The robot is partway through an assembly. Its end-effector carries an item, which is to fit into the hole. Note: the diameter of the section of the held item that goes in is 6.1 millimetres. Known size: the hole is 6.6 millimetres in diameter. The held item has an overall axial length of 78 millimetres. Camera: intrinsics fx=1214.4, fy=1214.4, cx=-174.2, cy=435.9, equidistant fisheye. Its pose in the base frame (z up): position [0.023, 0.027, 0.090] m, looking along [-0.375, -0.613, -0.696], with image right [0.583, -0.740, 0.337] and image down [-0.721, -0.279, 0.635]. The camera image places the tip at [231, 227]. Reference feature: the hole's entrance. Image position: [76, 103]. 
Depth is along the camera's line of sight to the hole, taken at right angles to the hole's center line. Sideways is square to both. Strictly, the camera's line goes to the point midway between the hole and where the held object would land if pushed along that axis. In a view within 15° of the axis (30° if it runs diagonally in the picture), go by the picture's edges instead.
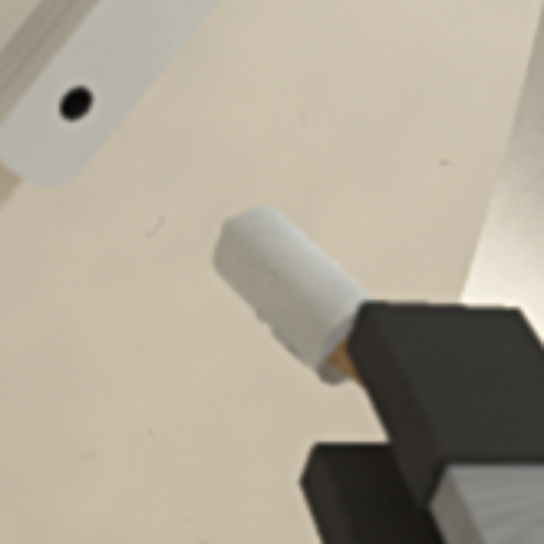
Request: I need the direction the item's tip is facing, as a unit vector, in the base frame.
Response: [0.00, 0.00, -1.00]

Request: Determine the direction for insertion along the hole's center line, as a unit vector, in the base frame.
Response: [0.00, 0.00, -1.00]

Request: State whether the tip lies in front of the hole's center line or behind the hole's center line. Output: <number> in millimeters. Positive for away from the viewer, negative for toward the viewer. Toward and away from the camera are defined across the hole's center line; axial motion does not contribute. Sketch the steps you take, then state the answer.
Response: Tip at [231, 227], hole at [76, 103]
Gap along the axis ≈ 38.5 mm
Pushed straight in, it lands at [110, 117]
Its miss has a component of 34.5 px away from the viewer
Scale that way ≈ 4.21 px/mm
Offset = 34.5 / 4.21 = 8.2 mm
Answer: 8.2

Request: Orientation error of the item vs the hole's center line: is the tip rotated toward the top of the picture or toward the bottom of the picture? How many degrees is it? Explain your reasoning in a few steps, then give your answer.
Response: Tip at [231, 227]
20 mm back along its center line: [306, 298]
If it were straight, that would be at [306, 298]
The difference has a component of 0.0 px toward the top of the picture
At about 6.64 px/mm, that's 0.0 / 6.64 = 0.0 mm
Its tail end leans asin(0.0 / 20) = 0° that way
Answer: 0°

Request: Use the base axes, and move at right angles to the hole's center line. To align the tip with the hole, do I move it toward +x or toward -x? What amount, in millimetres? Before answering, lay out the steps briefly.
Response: Move toward the bottom of the picture ≈ 2.2 mm, along [-1.00, 0.06, 0.00]
Move away from the viewer ≈ -8.2 mm, along [-0.06, -1.00, 0.00]
x: 2.2 × -1.0 + -8.2 × -0.06 = -1.7 mm
Answer: 1.7 mm -x

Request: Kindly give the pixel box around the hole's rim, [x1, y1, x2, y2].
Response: [60, 87, 92, 120]

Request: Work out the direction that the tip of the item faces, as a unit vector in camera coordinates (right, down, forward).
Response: [-0.34, -0.63, 0.70]

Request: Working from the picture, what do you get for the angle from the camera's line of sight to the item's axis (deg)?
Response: 50

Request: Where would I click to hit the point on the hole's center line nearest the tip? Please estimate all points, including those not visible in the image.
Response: [197, 214]
